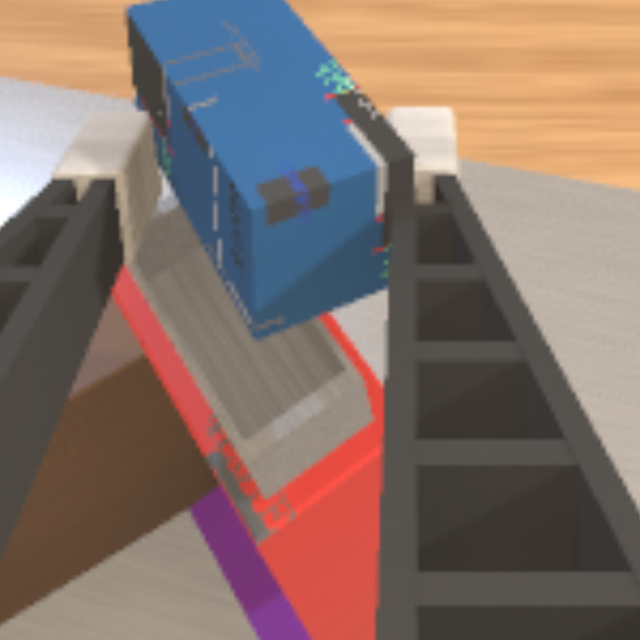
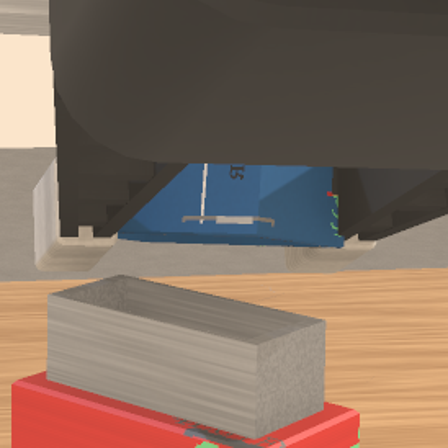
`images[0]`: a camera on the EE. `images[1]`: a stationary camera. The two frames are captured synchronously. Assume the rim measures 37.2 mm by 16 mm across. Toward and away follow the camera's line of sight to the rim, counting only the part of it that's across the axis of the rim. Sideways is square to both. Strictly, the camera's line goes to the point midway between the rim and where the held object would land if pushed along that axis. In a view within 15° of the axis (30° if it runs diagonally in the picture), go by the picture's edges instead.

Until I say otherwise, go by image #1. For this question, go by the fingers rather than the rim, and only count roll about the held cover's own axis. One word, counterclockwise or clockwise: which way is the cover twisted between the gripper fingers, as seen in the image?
counterclockwise
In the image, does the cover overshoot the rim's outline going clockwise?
Yes.
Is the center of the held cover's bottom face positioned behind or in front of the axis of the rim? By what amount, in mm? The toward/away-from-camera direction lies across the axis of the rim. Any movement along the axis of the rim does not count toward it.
7.3 mm behind
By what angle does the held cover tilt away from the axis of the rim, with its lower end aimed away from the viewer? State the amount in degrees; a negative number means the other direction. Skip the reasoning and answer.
-10
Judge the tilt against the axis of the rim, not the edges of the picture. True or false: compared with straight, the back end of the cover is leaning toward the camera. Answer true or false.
false
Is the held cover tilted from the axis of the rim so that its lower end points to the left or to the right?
Left
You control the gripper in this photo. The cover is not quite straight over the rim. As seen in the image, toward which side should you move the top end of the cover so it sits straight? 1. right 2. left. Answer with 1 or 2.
2
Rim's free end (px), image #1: (227, 301)
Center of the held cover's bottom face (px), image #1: (261, 199)
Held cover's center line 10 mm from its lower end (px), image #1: (259, 139)
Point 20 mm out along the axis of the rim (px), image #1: (192, 216)
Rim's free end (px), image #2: (183, 306)
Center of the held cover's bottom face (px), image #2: (196, 239)
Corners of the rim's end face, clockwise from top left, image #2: (47, 294), (120, 274), (325, 320), (256, 345)
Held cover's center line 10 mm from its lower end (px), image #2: (201, 171)
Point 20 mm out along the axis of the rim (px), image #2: (185, 165)
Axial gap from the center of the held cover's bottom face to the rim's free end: 7.1 mm
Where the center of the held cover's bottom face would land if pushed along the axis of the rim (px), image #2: (195, 287)
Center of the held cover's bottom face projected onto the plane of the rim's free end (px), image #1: (270, 229)
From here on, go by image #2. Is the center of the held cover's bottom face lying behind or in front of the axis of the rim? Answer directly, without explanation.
Behind
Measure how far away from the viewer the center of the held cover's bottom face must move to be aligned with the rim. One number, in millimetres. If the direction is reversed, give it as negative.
-10.9
